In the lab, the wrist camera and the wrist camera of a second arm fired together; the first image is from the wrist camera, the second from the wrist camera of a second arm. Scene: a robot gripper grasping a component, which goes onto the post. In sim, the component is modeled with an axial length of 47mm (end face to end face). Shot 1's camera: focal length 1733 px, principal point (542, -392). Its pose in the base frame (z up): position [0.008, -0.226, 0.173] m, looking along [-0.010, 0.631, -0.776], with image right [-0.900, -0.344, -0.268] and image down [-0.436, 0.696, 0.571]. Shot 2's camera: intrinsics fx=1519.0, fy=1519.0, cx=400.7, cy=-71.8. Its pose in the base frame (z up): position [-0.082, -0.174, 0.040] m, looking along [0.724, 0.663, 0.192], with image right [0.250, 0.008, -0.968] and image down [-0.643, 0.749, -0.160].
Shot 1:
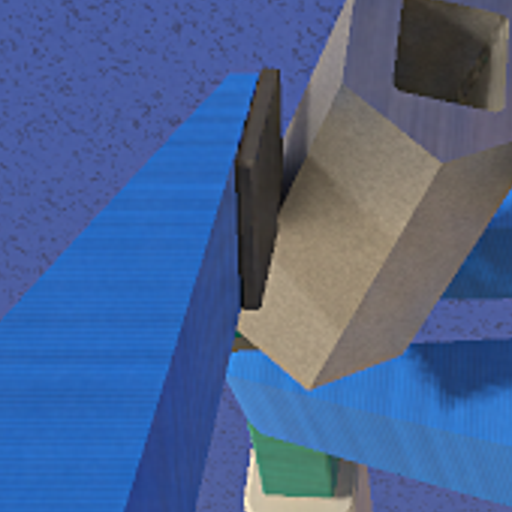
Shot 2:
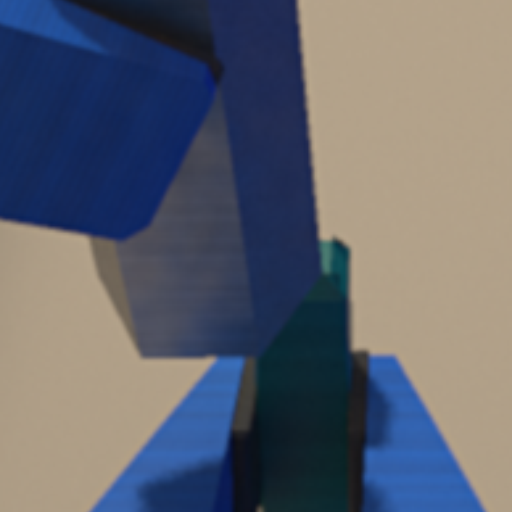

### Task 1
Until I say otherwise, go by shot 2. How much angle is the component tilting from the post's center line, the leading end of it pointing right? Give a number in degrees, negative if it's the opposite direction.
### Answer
+3

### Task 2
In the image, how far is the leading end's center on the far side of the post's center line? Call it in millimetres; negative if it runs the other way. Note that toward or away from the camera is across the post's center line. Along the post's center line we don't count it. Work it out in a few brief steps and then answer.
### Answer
Shot 2: leading end at (210, 275), post at (301, 256)
Shot 1: leading end at (321, 289), post at (264, 229)
Let g be the gap along the axis, d the offset away from shot 2's camera, and s the offset to the right in shot 2
s ≈ -8.9 mm
In shot 2 it looks -1.4 mm out along the axis: 0.82 g + 0.56 d + 0.02 s = -1.4
In shot 1 it looks 4.8 mm across the axis (right is positive): -0.98 d + 0.19 s = 4.8
Solving: g = 3.0 mm, d = -6.6 mm
=> -6.6

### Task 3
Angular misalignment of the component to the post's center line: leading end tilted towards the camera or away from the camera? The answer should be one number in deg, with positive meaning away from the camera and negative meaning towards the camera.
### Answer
+18

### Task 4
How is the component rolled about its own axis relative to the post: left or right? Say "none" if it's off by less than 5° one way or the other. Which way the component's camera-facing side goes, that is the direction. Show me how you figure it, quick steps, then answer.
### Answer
Across its leading end, its midline runs from (105, 277) to (316, 274)
Matched to the post, that would run from (105, 277) to (316, 274)
So it's rolled about 0°
=> none
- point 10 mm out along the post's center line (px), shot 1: (255, 180)
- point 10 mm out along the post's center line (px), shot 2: (299, 169)
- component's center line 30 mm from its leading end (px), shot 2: (172, 50)
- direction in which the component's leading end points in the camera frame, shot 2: [0.02, 0.76, 0.65]
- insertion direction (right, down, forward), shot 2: [0.00, 0.93, 0.38]
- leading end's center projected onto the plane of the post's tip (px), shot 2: (212, 302)
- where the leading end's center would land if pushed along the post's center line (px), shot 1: (323, 303)

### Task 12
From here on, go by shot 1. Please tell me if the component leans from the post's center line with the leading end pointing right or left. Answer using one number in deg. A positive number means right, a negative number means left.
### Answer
-17

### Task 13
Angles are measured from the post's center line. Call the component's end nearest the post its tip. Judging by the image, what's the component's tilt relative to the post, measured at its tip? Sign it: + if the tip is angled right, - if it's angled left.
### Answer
-17°
